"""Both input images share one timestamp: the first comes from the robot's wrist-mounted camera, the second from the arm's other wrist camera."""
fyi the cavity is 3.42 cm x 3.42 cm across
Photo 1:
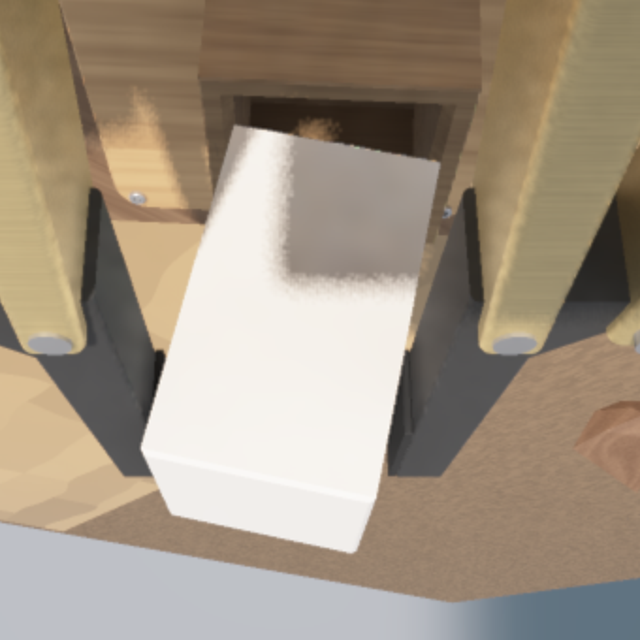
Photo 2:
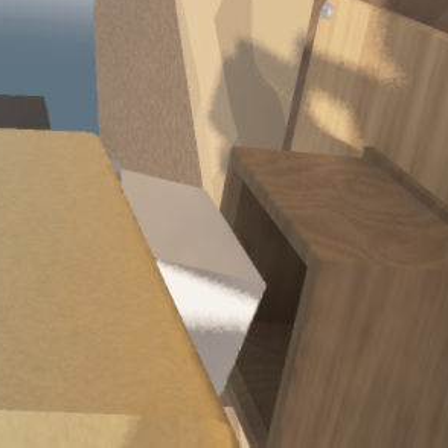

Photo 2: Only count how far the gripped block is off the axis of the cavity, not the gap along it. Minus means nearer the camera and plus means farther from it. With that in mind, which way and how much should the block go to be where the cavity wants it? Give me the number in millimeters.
+3.4 mm

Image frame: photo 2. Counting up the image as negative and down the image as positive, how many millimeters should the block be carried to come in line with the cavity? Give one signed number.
-2.3 mm

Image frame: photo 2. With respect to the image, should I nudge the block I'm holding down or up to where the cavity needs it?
up

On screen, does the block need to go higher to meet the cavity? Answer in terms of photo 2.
Yes

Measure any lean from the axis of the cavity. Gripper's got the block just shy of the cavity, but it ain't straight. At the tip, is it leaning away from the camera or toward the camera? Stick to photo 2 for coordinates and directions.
Away

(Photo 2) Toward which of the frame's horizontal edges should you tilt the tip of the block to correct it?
Toward the top edge

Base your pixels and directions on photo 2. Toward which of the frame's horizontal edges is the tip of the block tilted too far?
Toward the bottom edge

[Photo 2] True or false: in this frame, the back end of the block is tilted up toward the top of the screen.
True
